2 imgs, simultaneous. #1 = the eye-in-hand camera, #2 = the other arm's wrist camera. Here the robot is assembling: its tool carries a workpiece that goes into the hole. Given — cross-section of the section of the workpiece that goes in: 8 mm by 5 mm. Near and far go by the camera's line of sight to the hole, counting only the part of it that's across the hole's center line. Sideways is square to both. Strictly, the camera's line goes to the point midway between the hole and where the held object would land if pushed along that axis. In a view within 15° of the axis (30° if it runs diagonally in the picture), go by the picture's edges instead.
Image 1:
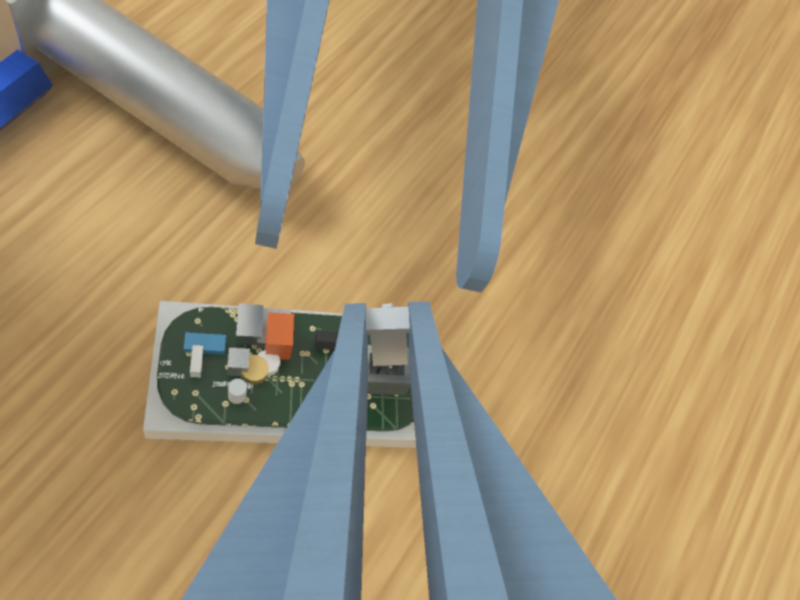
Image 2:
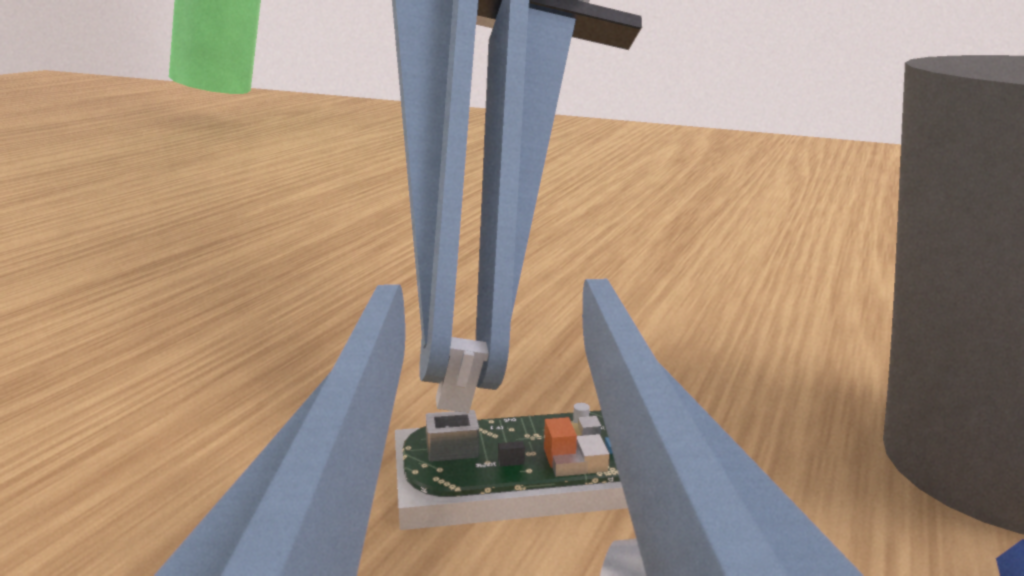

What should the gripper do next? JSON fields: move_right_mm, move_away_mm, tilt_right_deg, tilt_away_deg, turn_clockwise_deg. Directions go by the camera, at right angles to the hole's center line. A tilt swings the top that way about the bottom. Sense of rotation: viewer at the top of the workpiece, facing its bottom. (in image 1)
{"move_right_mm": 0.1, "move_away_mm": 0.0, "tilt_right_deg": 14, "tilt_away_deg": 1, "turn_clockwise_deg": 0}
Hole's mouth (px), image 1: (386, 364)
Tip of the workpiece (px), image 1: (390, 356)
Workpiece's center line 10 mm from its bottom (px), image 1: (388, 335)
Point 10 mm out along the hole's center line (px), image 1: (395, 346)
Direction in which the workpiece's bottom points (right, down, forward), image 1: [0.01, 0.53, 0.85]
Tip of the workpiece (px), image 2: (452, 405)
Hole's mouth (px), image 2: (451, 421)
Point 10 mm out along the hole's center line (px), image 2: (451, 385)
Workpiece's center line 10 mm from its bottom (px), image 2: (461, 371)
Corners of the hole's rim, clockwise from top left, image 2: (433, 416), (467, 414), (470, 425), (435, 428)
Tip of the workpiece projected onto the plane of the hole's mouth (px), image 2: (452, 421)
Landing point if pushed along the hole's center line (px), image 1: (386, 363)

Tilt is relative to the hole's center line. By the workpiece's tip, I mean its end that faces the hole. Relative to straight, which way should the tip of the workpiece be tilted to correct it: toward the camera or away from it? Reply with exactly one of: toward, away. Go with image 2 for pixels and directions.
toward

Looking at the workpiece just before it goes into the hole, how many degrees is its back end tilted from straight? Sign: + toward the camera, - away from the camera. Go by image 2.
+4°

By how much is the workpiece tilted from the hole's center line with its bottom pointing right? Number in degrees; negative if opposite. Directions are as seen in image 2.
-13
